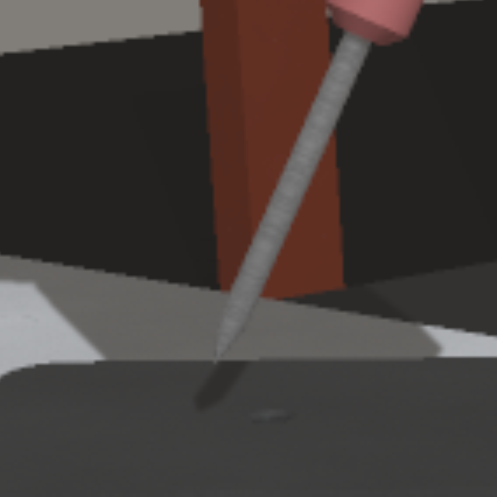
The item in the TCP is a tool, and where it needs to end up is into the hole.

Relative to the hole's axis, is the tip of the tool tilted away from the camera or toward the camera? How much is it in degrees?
toward, 7 deg

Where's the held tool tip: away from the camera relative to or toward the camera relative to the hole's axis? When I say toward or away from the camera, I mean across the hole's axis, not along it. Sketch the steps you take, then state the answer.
Tip at (215, 361), hole at (270, 416)
Gap along the axis ≈ 7.5 mm
Pushed straight in, it lands at (219, 428)
Its miss has a component of 9.1 px toward the camera
Scale that way ≈ 2.15 px/mm
Offset = 9.1 / 2.15 = 4.2 mm
Answer: toward
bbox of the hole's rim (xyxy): [248, 411, 291, 421]
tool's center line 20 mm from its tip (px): (289, 194)
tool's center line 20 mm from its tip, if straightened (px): (202, 180)
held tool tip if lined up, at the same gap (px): (265, 350)
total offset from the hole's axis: 6.9 mm
